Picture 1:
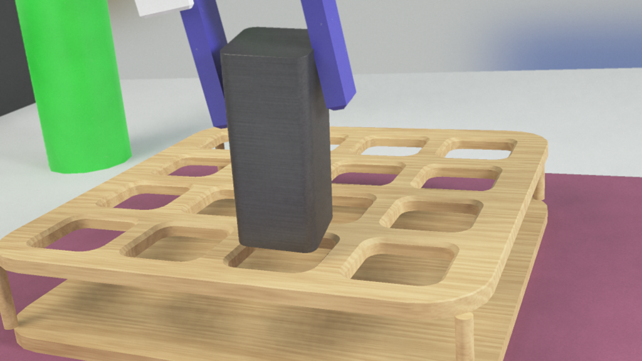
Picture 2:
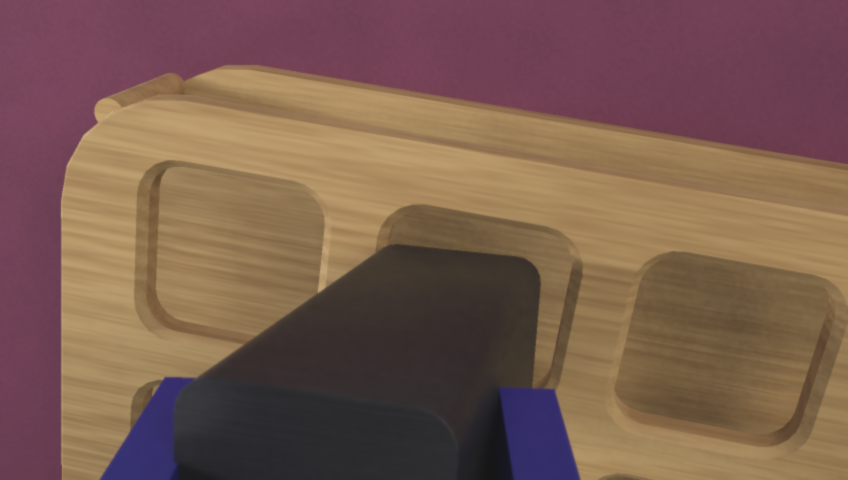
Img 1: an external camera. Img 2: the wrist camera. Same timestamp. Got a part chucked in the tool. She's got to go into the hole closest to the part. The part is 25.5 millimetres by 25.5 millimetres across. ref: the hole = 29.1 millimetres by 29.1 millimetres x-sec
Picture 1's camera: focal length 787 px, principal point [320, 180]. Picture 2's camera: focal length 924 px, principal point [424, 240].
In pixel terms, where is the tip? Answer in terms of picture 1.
[286, 228]
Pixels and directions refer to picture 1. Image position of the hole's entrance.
[282, 249]
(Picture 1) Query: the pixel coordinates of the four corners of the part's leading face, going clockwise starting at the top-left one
[261, 205], [335, 212], [314, 254], [235, 245]
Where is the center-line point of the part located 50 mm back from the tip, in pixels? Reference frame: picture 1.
[277, 80]
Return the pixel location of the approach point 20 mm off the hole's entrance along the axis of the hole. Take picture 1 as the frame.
[276, 190]
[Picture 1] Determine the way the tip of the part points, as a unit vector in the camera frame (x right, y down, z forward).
[0.04, 0.88, 0.47]
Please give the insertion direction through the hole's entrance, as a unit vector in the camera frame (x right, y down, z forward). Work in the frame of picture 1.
[0.08, 0.94, 0.32]
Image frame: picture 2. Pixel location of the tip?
[451, 332]
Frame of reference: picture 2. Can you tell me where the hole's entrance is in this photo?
[469, 310]
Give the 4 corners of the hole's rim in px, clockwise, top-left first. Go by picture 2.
[390, 207], [579, 241], [544, 409], [368, 374]
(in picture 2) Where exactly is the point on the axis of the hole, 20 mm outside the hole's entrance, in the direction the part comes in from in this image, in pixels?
[453, 369]
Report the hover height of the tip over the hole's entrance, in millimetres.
7 mm
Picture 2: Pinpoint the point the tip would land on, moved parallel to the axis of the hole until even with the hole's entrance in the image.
[457, 314]
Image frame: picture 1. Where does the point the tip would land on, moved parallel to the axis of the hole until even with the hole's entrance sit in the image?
[288, 248]
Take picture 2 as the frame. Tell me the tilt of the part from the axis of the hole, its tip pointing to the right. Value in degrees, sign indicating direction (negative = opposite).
6
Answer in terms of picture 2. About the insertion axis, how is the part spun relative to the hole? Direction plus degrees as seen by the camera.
CCW 6°
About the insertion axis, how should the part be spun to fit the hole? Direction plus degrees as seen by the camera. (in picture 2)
CW 6°
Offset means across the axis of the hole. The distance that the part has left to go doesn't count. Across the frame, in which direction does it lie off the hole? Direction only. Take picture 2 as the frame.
left
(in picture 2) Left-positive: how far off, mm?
2 mm
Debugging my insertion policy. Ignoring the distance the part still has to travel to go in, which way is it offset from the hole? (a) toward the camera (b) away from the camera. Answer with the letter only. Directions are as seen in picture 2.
b
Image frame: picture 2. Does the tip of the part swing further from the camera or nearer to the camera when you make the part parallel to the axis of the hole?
nearer
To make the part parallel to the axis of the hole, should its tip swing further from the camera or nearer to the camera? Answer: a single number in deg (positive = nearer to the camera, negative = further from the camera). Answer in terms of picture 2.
7
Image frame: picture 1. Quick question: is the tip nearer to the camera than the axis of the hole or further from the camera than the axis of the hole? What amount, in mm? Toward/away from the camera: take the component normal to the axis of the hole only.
0 mm
